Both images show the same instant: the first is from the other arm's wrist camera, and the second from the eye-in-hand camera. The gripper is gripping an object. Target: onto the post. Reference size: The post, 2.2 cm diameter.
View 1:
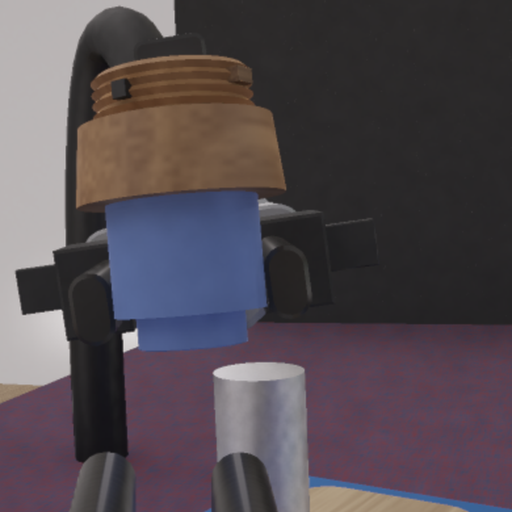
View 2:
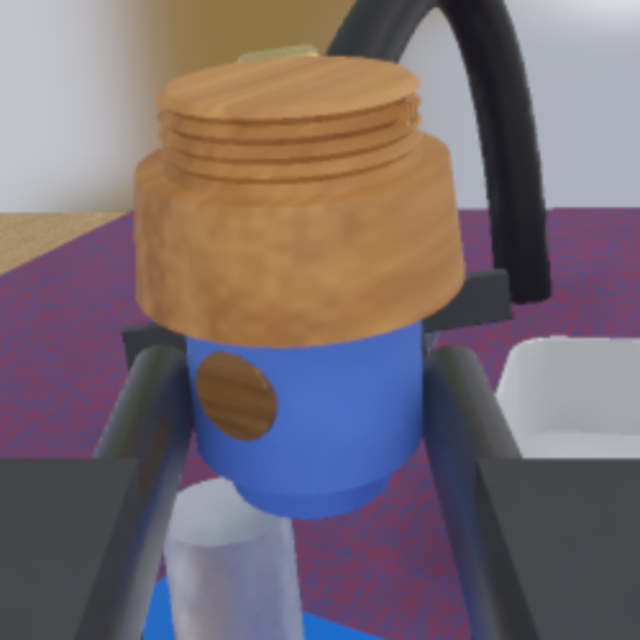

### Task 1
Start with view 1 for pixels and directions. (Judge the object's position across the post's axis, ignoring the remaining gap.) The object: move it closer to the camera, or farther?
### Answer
Closer
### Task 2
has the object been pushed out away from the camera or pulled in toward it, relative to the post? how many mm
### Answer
pushed out away from the camera, 1.8 mm
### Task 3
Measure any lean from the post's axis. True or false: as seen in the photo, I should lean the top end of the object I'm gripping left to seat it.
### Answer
False
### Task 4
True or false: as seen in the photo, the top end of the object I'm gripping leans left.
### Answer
True
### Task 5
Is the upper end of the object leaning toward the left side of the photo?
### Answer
Yes
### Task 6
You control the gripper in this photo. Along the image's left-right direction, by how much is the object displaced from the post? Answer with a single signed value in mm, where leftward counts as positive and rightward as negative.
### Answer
+15.5 mm
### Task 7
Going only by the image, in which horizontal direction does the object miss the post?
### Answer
Leftward
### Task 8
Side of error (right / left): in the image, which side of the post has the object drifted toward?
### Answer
Left
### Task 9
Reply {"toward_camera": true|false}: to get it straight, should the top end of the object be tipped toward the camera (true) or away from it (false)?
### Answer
{"toward_camera": true}
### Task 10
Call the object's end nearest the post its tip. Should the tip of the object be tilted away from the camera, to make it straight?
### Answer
Yes
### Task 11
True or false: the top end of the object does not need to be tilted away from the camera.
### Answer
True
